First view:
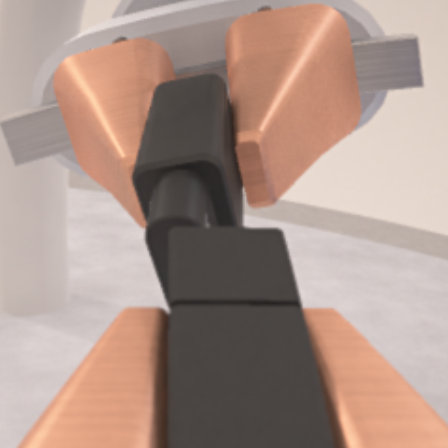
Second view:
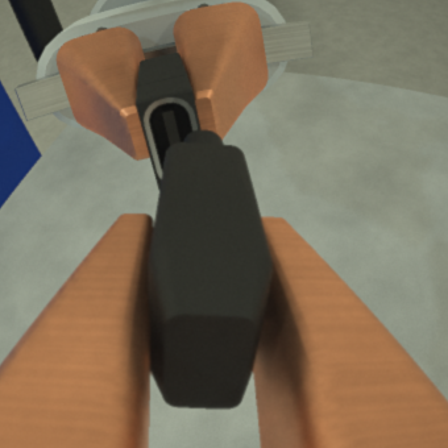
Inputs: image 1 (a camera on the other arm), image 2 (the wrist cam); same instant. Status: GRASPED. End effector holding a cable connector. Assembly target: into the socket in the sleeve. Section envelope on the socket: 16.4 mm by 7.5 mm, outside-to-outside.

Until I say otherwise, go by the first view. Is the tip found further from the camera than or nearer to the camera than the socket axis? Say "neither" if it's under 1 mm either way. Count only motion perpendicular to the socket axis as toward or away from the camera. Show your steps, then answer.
The first view: tip at [185, 272], socket at [222, 307]
The second view: tip at [201, 172], socket at [175, 143]
Let g be the gap along the axis, d the offset away from the first view's camera, and s the offset to the right in the first view
s ≈ -3.8 mm
In the first view it looks 4.5 mm out along the axis: 0.62 g - 0.79 d - 0.04 s = 4.5
In the second view it looks 5.6 mm out along the axis: 0.37 g + 0.93 d + 0.01 s = 5.6
Solving: g = 9.8 mm, d = 2.2 mm
=> further

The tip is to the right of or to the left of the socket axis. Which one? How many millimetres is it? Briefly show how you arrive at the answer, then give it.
Tip at [185, 272], socket at [222, 307]
Gap along the axis ≈ 9.8 mm
Pushed straight in, it lands at [186, 326]
Its miss has a component of 37.1 px to the left
Scale that way ≈ 9.8 px/mm
Offset = 37.1 / 9.8 = 3.8 mm
=> left, 3.8 mm

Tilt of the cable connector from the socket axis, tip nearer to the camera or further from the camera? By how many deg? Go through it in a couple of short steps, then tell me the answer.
Tip at [185, 272]
30 mm back along its center line: [197, 151]
If it were straight, that would be at [181, 161]
The difference has a component of 10.0 px nearer to the camera
At about 5.85 px/mm, that's 10.0 / 5.85 = 1.7 mm
Its rear end leans asin(1.7 / 30) = 3° that way, so its tip points further from the camera
=> further, 3 deg

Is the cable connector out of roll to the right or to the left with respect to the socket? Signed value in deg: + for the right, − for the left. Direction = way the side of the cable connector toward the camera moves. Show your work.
Across its tip, its midline runs from [156, 276] to [214, 267]
Matched to the socket, that would run from [155, 271] to [214, 273]
So it's rolled about 14° to the left
=> -14

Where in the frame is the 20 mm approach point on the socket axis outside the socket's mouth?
[212, 210]

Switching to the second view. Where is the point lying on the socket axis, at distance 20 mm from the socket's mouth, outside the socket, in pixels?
[181, 192]

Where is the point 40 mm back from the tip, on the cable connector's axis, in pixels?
[206, 333]

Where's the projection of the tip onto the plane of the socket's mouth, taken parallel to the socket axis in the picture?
[196, 150]

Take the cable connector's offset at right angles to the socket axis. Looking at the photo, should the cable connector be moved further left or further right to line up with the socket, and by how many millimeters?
Further left, 3.7 mm

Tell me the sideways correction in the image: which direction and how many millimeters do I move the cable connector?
Left, 3.7 mm
